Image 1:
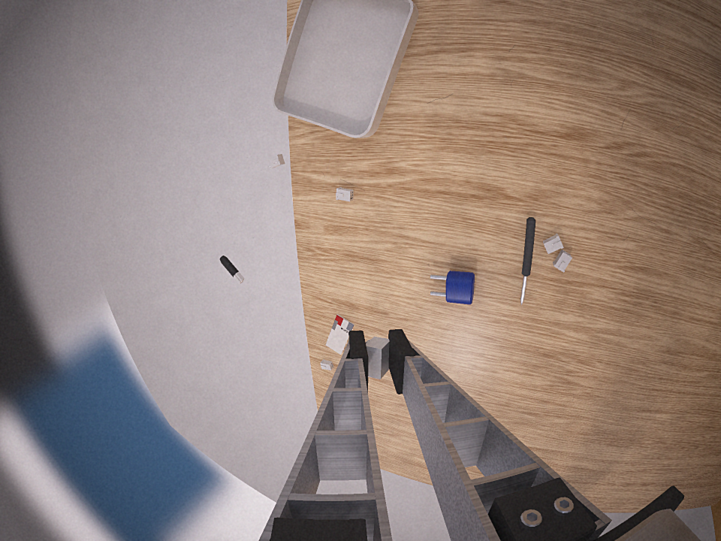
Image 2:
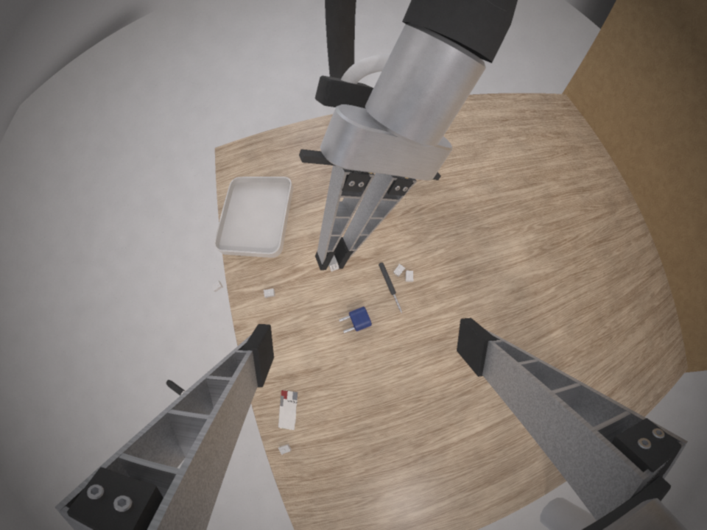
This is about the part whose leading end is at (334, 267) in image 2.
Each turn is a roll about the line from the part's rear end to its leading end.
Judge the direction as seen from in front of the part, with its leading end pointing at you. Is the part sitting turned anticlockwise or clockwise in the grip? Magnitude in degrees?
anticlockwise, 29.8°

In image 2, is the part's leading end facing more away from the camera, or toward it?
toward

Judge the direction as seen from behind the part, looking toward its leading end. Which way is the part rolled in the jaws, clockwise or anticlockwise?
clockwise

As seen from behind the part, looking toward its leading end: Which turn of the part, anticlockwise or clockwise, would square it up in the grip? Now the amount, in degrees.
anticlockwise, 29.8°

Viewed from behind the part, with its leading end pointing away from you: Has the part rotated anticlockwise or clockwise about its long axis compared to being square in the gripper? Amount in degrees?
clockwise, 29.8°

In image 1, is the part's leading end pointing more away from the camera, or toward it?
away
